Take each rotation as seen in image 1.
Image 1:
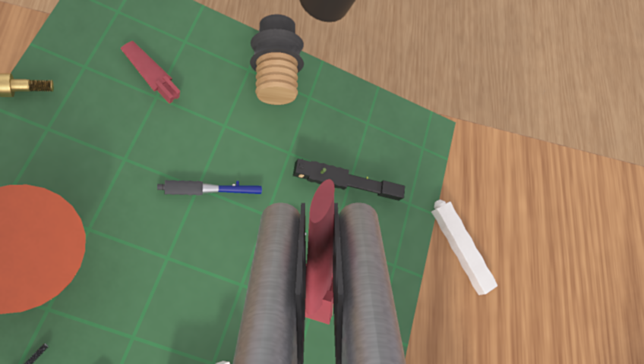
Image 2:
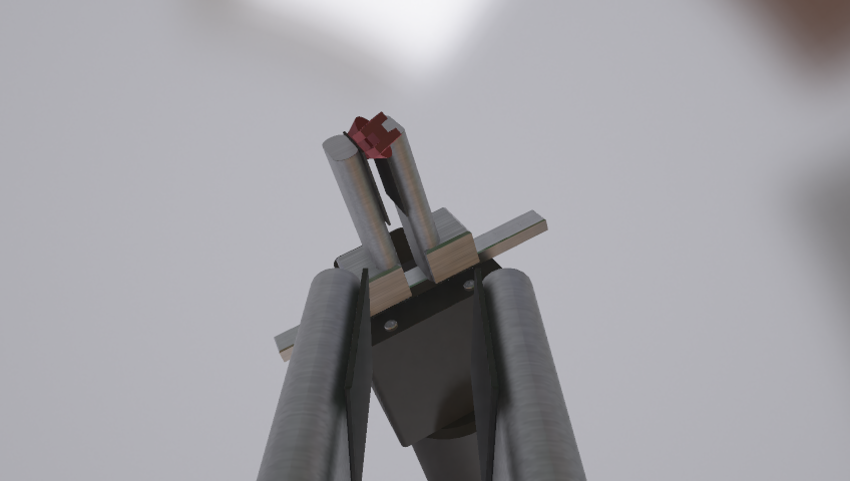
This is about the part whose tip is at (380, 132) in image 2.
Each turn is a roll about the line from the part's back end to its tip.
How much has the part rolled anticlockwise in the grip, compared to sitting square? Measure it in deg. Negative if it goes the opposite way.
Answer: -18
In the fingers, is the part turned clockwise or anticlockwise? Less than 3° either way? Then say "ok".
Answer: Clockwise
